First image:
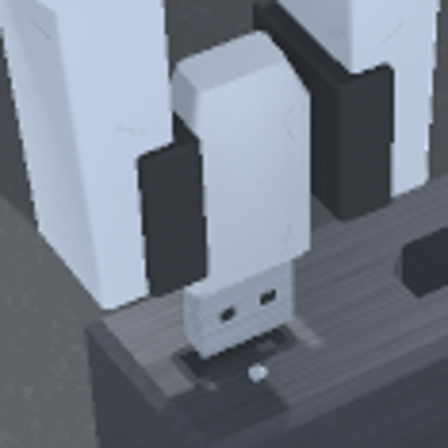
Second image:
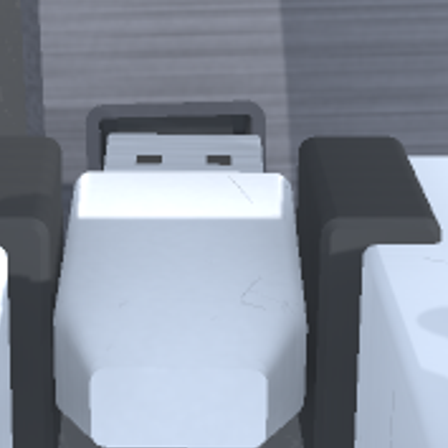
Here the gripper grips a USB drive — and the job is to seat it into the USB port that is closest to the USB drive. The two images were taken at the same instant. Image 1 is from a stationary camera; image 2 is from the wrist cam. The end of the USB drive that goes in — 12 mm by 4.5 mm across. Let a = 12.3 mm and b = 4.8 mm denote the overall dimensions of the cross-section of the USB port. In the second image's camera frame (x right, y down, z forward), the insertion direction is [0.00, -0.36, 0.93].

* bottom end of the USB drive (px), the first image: (239, 327)
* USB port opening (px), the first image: (234, 348)
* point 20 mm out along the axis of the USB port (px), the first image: (226, 214)
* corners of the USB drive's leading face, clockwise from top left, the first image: (184, 335), (273, 296), (293, 320), (203, 360)
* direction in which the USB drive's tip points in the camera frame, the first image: [-0.04, 0.63, 0.78]
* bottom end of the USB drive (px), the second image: (184, 160)
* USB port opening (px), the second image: (175, 144)
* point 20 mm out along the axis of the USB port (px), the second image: (180, 223)
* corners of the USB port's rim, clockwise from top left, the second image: (98, 118), (251, 114), (252, 171), (101, 175)
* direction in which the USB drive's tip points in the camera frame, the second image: [0.03, -0.44, 0.90]
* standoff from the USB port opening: 3 mm
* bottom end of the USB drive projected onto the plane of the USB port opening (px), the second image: (183, 148)
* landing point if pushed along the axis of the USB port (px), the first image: (240, 348)
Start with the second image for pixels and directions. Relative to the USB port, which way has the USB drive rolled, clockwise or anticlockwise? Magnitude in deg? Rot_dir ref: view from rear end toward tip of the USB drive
clockwise, 2 deg
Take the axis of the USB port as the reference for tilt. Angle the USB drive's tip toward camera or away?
away
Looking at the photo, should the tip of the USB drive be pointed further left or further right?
It should be pointed further left.
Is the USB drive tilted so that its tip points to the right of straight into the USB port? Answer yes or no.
yes
